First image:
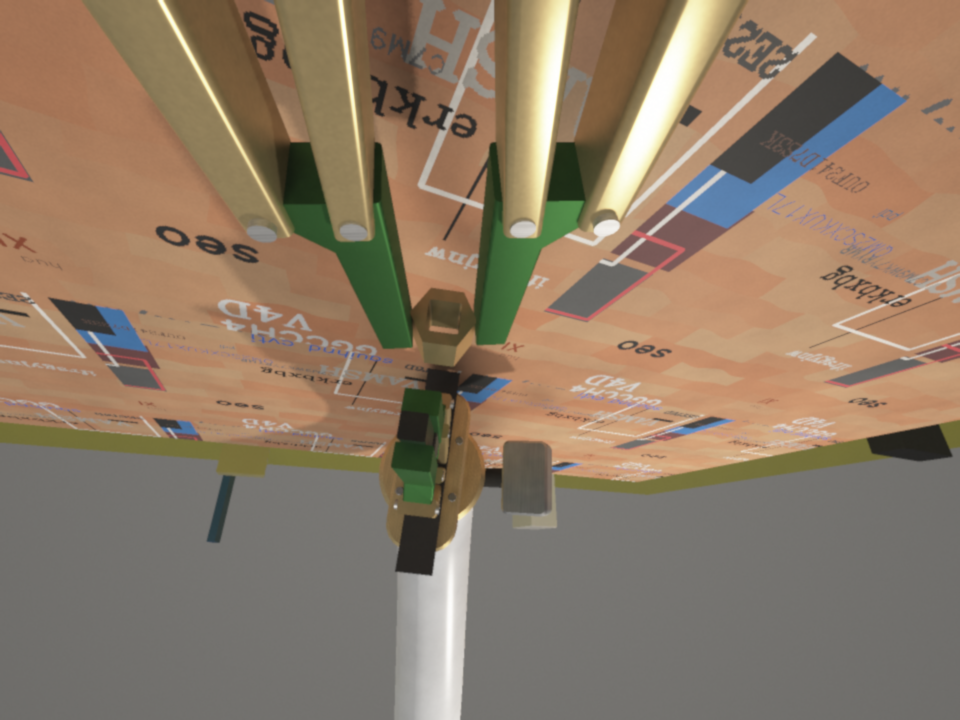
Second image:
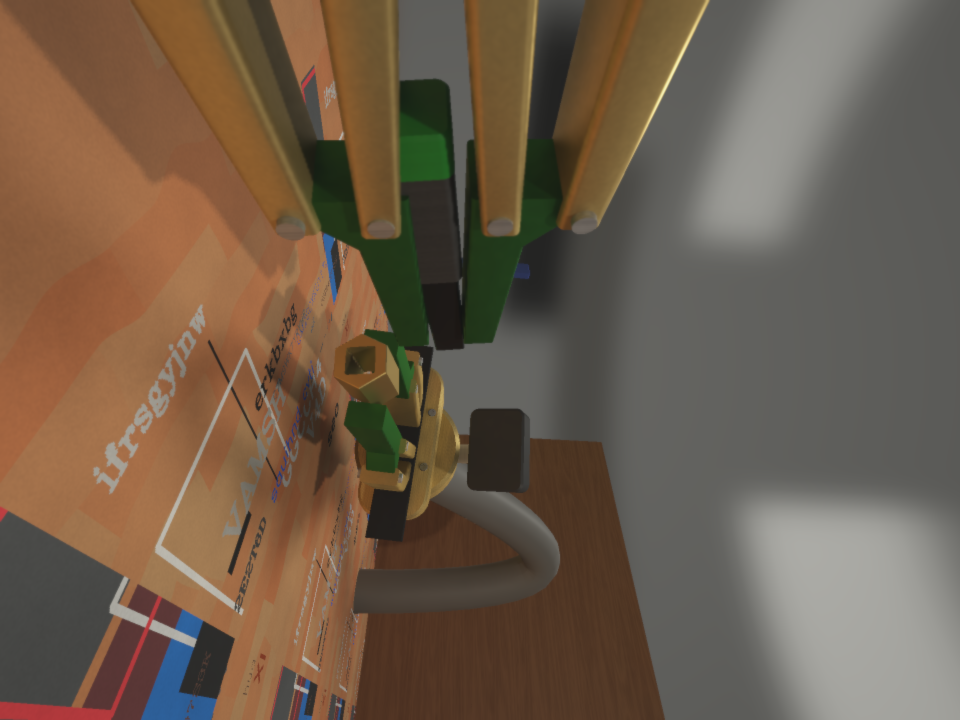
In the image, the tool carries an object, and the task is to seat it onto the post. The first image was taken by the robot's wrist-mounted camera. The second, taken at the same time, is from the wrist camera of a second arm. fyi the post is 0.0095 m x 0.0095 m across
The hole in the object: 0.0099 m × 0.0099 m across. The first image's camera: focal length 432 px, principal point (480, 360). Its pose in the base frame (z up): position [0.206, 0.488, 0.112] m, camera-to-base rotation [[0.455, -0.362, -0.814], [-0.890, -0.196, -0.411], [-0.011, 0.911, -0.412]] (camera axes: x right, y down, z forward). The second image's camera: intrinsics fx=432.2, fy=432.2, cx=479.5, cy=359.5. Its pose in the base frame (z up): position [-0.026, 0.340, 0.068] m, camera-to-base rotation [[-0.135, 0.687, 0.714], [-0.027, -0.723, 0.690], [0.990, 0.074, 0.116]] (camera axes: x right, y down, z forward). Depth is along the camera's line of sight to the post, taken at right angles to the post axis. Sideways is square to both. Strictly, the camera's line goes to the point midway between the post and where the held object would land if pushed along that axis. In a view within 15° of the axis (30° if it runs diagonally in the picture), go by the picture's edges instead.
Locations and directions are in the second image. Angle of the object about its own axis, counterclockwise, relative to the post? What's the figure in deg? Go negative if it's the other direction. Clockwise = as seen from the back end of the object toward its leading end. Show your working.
Across its leading end, its midline runs from (334, 361) to (386, 358)
Matched to the post, that would run from (334, 361) to (386, 358)
So it's rolled about 0°
=> 0
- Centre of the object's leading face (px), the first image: (442, 340)
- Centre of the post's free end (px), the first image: (412, 426)
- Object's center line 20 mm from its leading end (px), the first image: (443, 319)
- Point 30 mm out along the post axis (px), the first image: (402, 411)
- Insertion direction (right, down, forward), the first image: [-0.06, 0.28, 0.96]
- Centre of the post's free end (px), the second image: (449, 336)
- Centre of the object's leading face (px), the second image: (360, 360)
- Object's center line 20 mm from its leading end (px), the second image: (374, 380)
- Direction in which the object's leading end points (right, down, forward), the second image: [-0.01, -0.39, -0.92]
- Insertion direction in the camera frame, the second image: [-0.01, -0.35, -0.94]
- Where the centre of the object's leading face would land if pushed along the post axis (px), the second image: (358, 358)
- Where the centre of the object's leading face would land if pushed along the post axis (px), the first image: (442, 342)
